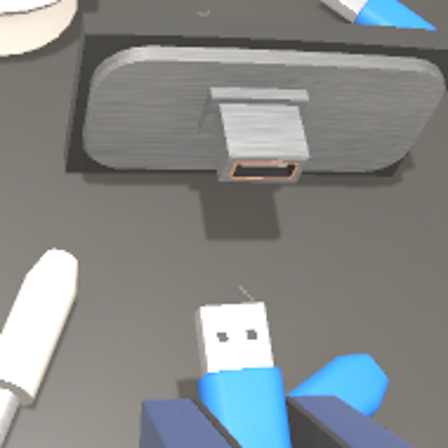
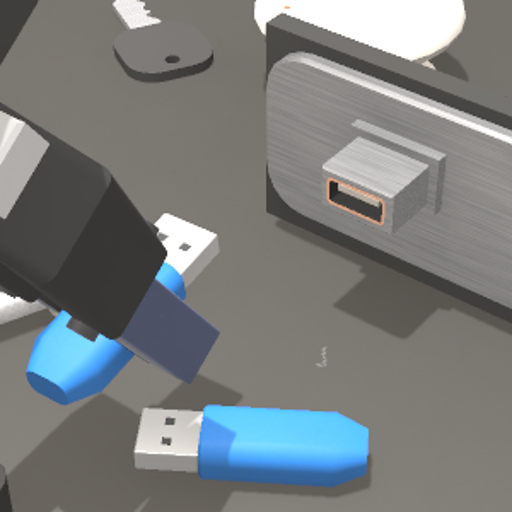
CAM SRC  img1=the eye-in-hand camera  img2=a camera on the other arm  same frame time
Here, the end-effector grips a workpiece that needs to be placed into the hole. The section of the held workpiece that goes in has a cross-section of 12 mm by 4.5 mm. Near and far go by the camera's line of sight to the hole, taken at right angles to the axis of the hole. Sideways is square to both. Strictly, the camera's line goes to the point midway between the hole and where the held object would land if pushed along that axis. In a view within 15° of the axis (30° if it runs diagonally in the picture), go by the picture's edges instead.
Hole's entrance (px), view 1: (264, 170)
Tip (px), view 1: (229, 307)
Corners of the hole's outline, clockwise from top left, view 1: (237, 163), (296, 164), (289, 177), (231, 177)
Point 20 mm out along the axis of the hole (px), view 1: (280, 258)
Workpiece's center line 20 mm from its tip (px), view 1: (244, 419)
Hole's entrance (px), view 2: (355, 201)
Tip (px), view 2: (192, 231)
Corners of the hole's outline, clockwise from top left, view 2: (329, 179), (382, 202), (381, 223), (329, 200)
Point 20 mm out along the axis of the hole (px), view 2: (295, 251)
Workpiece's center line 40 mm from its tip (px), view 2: (58, 376)
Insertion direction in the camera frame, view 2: [0.62, -0.54, 0.57]
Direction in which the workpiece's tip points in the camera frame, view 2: [0.56, -0.67, 0.49]
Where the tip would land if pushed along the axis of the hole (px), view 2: (299, 149)
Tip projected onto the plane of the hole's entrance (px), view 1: (205, 150)

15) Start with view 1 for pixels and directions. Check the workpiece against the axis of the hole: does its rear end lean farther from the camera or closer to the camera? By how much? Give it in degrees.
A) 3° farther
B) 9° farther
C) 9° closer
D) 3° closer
B

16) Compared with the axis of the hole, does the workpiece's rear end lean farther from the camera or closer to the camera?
Farther

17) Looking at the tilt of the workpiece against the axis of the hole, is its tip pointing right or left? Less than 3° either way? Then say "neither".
neither

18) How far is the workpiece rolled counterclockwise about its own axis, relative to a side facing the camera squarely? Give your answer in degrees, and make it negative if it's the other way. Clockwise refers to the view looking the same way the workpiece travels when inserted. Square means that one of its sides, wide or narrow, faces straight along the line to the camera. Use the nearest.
-18

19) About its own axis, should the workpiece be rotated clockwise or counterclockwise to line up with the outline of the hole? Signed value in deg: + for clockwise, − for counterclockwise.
-1

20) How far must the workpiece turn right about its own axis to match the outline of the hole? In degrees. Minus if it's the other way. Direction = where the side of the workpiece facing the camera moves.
-1

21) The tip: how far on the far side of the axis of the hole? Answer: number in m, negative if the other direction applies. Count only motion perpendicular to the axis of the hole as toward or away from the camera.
-0.0108

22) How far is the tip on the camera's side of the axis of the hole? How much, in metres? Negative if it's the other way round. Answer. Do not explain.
0.0108
